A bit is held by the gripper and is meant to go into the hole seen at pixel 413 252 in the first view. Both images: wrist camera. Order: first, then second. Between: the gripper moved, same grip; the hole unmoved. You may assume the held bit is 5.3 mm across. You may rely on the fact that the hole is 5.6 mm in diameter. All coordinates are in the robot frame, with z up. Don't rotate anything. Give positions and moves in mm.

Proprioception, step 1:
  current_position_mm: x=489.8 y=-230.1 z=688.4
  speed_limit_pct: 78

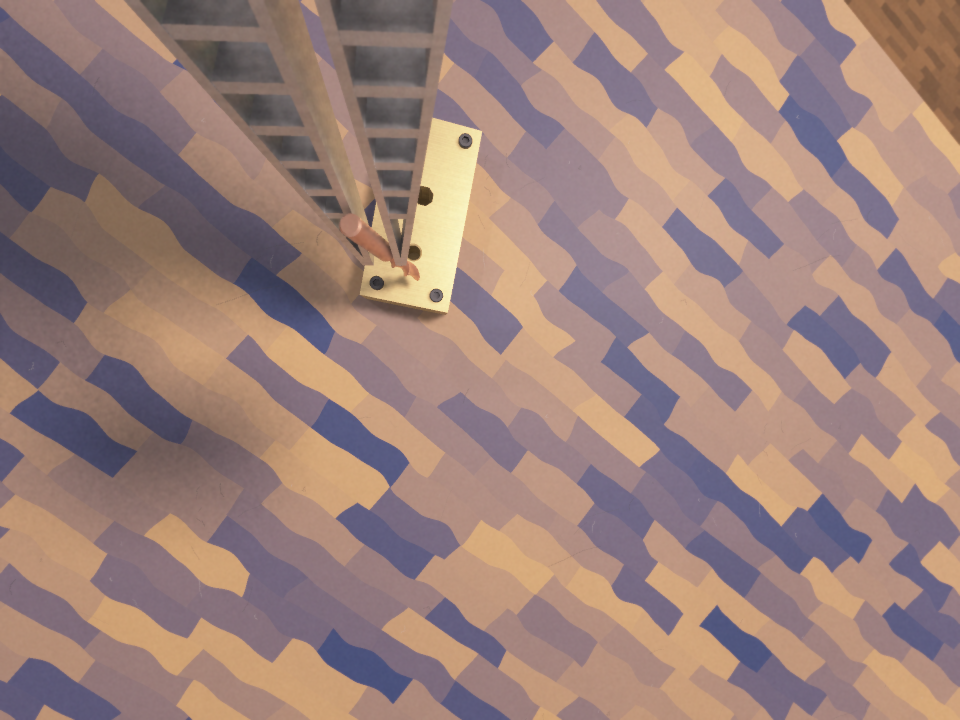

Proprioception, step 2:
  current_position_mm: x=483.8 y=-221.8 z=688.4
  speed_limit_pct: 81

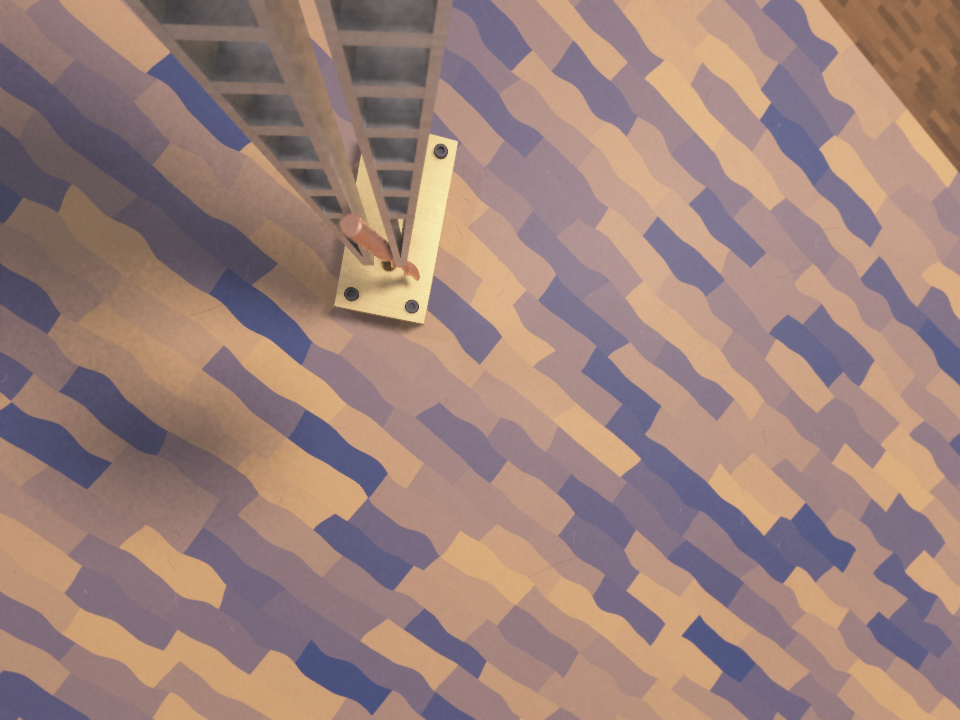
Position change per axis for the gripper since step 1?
x=-6.0 y=8.3 z=0.0

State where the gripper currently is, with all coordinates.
x=483.8 y=-221.8 z=688.4
